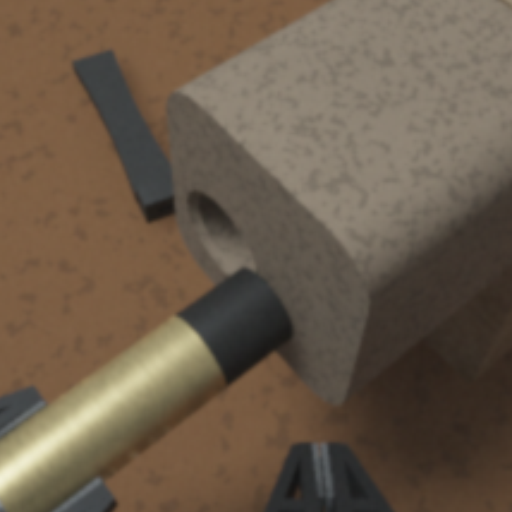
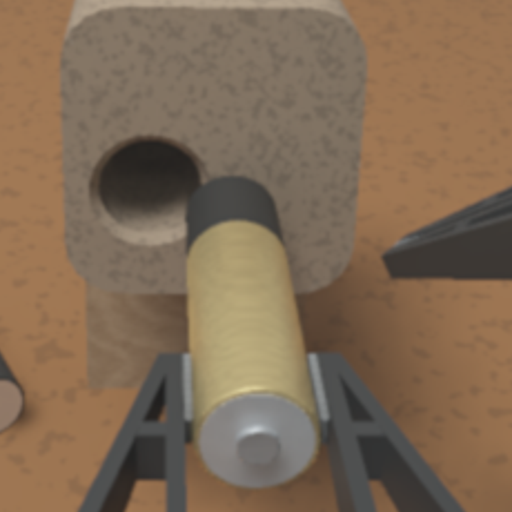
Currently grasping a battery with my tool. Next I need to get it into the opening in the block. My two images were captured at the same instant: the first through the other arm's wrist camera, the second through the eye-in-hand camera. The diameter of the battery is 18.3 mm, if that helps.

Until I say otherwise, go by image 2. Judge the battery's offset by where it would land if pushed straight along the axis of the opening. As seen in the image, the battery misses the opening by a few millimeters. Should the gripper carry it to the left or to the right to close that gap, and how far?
To the left, 15.7 mm
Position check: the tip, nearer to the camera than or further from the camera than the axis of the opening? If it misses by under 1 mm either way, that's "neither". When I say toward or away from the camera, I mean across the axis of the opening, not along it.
further
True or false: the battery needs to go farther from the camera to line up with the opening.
False
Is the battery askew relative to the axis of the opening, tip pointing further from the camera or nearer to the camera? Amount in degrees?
1° nearer
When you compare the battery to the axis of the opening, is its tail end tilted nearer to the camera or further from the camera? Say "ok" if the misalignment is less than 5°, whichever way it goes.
ok
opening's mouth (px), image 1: [220, 238]
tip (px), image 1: [266, 302]
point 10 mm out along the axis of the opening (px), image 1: [183, 263]
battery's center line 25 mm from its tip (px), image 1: [172, 372]
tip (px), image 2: [231, 215]
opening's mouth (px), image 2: [150, 191]
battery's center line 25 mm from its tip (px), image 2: [239, 285]
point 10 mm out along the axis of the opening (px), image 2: [149, 215]
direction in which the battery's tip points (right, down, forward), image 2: [0.00, -0.37, 0.93]
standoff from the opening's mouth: 0.0004 m
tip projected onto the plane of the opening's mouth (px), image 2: [231, 214]
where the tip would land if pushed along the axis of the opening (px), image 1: [268, 301]
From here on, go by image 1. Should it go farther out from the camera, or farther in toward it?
Farther out from the camera, 2.1 mm.
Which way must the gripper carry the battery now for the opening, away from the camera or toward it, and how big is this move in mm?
Away from the camera, 2.1 mm.
